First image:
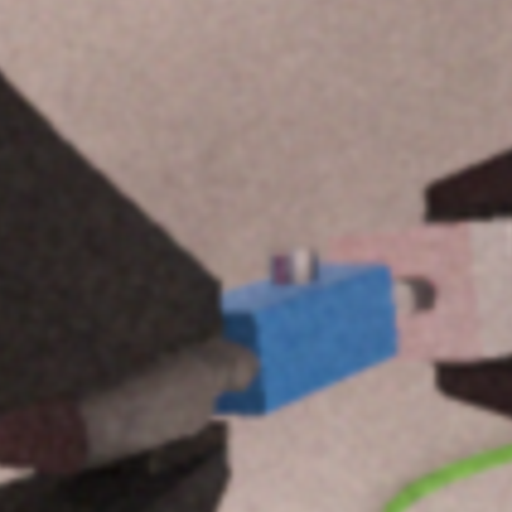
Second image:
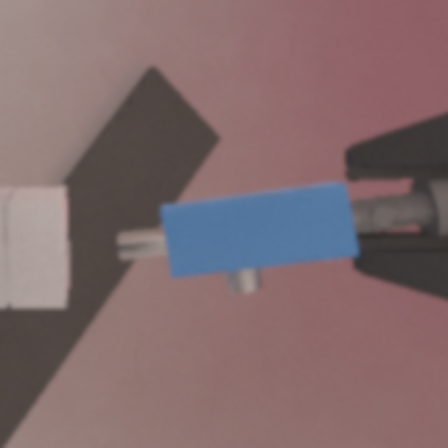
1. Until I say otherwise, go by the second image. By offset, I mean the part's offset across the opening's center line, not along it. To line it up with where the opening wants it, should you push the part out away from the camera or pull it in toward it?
Push out

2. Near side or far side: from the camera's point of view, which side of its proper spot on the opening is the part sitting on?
Near side

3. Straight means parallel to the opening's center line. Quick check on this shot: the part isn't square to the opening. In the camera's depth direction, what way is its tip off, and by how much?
Away from the camera, 6°

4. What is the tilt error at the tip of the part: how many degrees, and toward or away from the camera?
6° away from the camera

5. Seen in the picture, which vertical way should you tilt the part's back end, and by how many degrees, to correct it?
Down, 7°

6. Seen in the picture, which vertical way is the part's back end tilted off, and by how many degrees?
Up, 7°

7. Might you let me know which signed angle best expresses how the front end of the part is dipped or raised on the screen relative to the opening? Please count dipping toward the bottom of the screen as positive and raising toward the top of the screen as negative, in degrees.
+7°
